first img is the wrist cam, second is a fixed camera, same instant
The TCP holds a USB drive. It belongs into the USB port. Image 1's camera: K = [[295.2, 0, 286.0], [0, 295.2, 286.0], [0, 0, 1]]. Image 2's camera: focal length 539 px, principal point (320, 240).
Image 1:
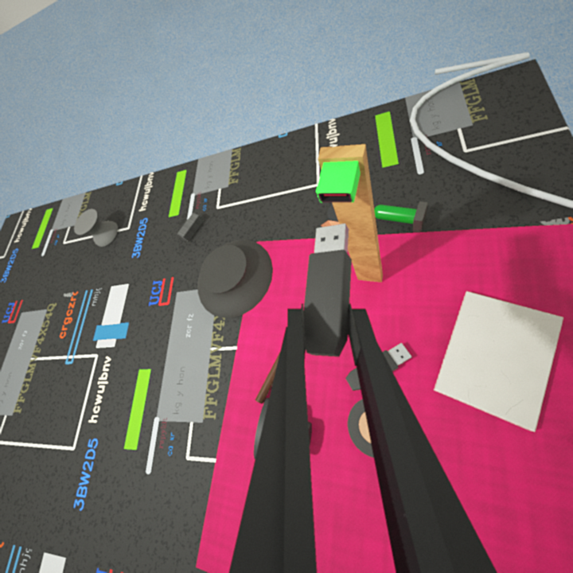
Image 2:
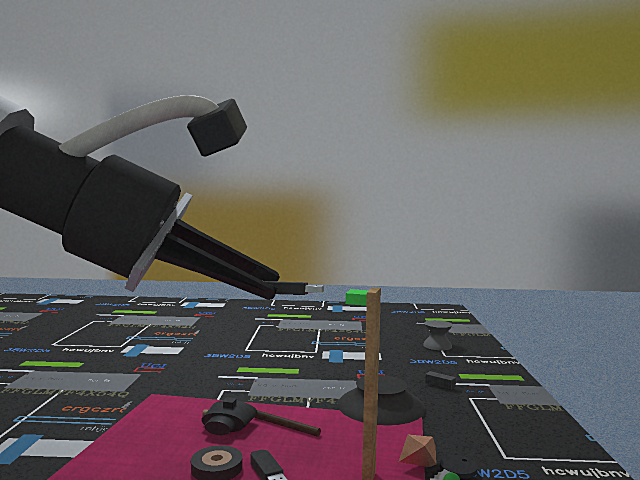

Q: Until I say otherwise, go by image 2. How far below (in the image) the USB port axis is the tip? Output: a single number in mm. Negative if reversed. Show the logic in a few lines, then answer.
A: Tip at (322, 289), USB port at (347, 296)
Gap along the axis ≈ 17.7 mm
Pushed straight in, it lands at (346, 291)
Its miss has a component of 5.3 px toward the top of the picture
Scale that way ≈ 1.41 px/mm
Offset = 5.3 / 1.41 = 3.8 mm
Final answer: -3.8
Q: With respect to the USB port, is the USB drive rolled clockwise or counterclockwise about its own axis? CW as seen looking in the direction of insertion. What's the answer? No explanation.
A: Counterclockwise
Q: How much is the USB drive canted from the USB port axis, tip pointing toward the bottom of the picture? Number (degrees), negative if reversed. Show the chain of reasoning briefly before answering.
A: Tip at (322, 289)
30 mm back along its center line: (282, 287)
If it were straight, that would be at (283, 286)
The difference has a component of 1.8 px toward the bottom of the picture
At about 1.37 px/mm, that's 1.8 / 1.37 = 1.3 mm
Its rear end leans asin(1.3 / 30) = 2° that way, so its tip points toward the top of the picture
Final answer: -2
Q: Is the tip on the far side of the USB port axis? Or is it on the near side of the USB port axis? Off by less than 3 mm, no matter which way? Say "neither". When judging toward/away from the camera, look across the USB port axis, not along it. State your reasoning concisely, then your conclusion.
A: Image 2: tip at (322, 289), USB port at (347, 296)
Image 1: tip at (332, 228), USB port at (334, 197)
Let g be the gap along the axis, d the offset away from image 2's camera, and s the offset downward in image 2
s ≈ -3.8 mm
In image 2 it looks 18.3 mm out along the axis: 0.97 g - 0.23 d = 18.3
In image 1 it looks 1.9 mm across the axis (right is positive): -0.85 d + 0.52 s = 1.9
Solving: g = 17.8 mm, d = -4.6 mm
Final answer: Near side
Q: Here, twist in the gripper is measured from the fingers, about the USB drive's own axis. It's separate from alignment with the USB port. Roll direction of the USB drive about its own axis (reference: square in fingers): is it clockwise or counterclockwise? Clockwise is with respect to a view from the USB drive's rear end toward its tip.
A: Counterclockwise
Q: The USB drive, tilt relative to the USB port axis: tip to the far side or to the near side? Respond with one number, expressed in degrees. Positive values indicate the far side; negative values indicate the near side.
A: 7
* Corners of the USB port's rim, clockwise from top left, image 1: (319, 194), (348, 193), (350, 201), (322, 201)
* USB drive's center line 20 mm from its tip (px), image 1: (328, 275)
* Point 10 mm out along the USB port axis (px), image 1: (330, 217)
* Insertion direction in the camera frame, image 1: [0.25, -0.93, 0.28]
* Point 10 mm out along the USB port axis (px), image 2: (334, 295)
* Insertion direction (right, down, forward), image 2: [0.96, 0.05, -0.28]
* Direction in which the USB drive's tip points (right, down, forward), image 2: [0.99, 0.02, -0.15]
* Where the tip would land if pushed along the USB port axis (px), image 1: (341, 190)
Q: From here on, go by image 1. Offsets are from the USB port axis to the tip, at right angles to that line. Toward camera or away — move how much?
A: 5.5 mm away from the camera.
